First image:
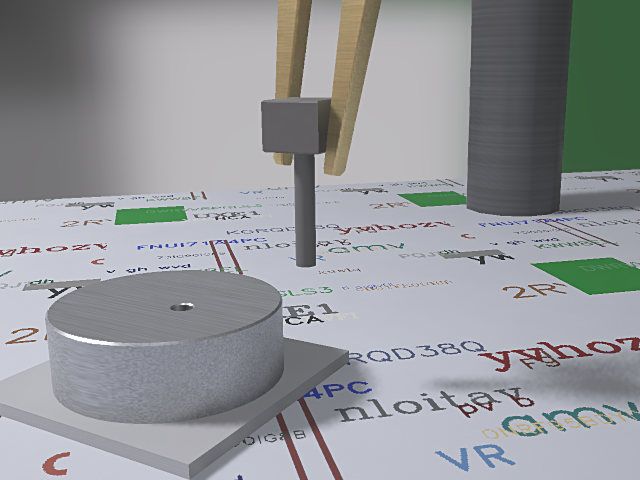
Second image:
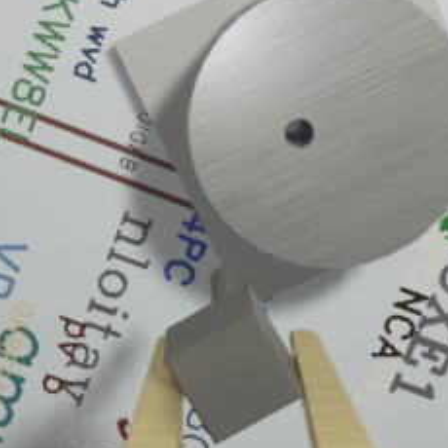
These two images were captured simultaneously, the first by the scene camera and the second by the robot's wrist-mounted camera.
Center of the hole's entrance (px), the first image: (182, 307)
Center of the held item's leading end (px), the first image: (306, 264)
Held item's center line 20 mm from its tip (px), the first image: (304, 197)
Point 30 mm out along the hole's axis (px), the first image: (176, 206)
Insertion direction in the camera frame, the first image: [0.01, 0.97, 0.24]
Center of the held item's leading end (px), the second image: (222, 279)
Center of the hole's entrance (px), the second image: (299, 133)
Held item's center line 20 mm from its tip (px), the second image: (226, 314)
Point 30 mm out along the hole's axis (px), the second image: (320, 158)
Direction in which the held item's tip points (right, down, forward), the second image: [-0.01, -0.12, 0.99]
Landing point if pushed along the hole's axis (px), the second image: (220, 262)
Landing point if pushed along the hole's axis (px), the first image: (306, 302)
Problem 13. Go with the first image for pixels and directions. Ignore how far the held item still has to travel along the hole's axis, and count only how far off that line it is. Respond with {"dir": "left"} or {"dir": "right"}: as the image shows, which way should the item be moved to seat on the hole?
{"dir": "left"}
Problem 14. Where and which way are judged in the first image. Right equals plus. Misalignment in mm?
36 mm
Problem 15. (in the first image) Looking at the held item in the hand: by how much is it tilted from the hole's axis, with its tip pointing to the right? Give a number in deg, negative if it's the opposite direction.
0
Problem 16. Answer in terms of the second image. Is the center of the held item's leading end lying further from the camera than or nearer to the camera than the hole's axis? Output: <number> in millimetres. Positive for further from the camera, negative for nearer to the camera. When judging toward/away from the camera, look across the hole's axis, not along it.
+23
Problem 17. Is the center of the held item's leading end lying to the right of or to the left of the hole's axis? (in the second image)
Left
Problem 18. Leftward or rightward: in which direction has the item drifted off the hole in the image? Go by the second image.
Leftward
